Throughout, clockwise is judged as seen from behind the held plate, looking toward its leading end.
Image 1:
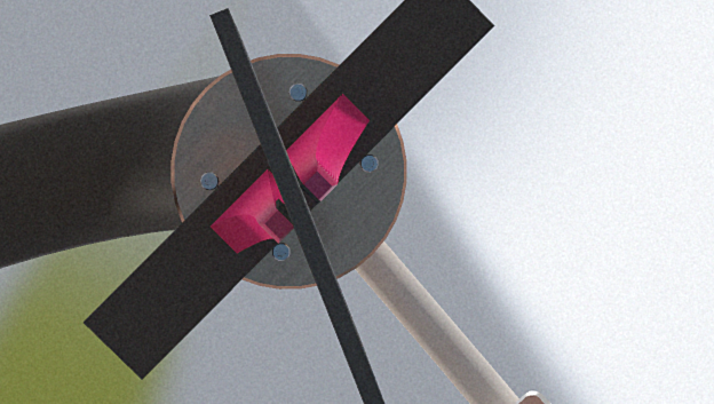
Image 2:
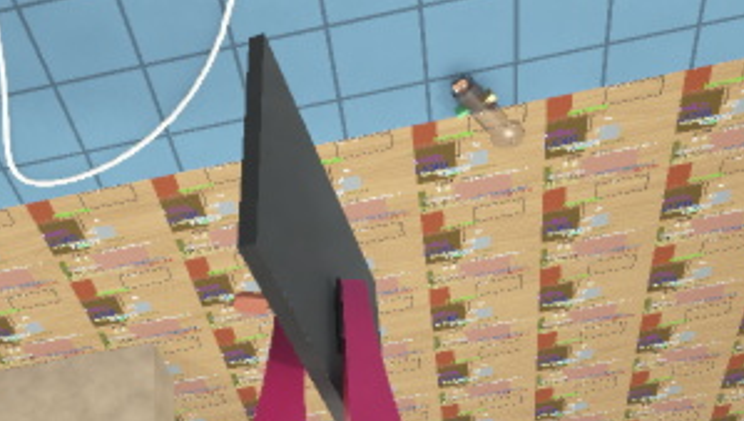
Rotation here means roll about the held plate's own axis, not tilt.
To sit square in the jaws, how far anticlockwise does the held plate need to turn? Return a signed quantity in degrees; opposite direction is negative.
-23
